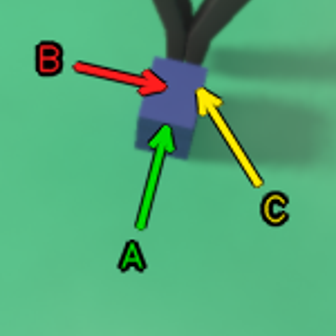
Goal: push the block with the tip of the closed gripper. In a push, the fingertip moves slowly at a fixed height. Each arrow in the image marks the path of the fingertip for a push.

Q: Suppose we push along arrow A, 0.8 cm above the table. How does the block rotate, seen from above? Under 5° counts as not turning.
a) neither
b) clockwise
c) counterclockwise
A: a
